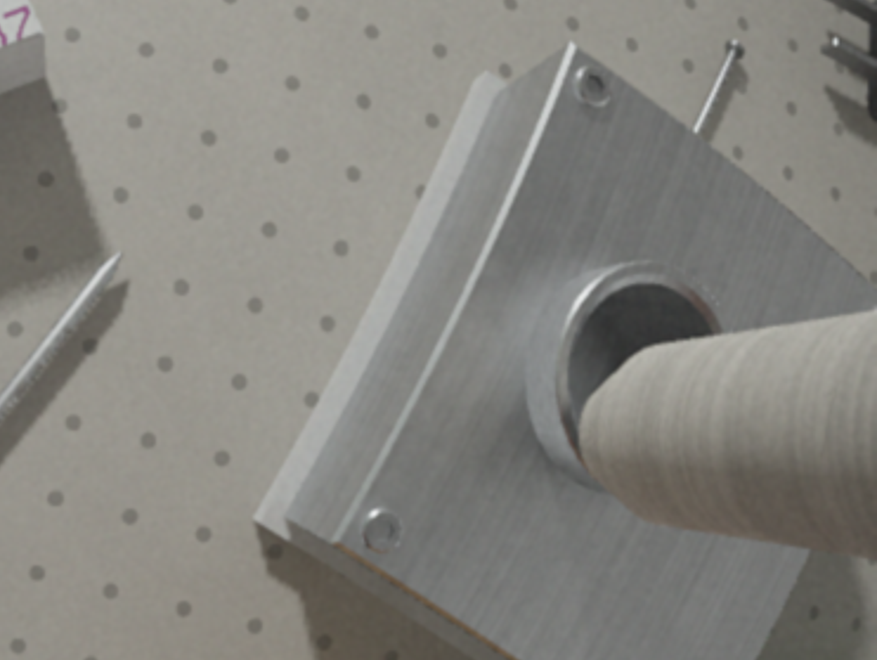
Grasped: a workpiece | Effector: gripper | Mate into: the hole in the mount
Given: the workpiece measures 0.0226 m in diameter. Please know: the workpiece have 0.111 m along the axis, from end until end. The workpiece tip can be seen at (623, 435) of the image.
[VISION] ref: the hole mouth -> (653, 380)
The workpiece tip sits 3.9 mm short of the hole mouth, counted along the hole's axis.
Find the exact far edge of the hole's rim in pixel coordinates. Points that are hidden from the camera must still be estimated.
(727, 384)
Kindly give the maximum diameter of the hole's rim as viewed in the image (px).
198
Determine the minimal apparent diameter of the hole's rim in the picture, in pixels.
152
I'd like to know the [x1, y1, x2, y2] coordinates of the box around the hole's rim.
[575, 282, 726, 478]
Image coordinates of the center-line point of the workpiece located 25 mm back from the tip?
(716, 435)
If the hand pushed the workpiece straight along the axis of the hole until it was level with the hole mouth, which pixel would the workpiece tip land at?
(610, 434)
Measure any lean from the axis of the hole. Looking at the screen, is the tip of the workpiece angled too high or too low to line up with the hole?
Too low
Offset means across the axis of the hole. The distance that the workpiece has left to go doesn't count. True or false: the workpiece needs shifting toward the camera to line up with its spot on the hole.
False
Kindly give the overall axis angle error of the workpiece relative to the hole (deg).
2
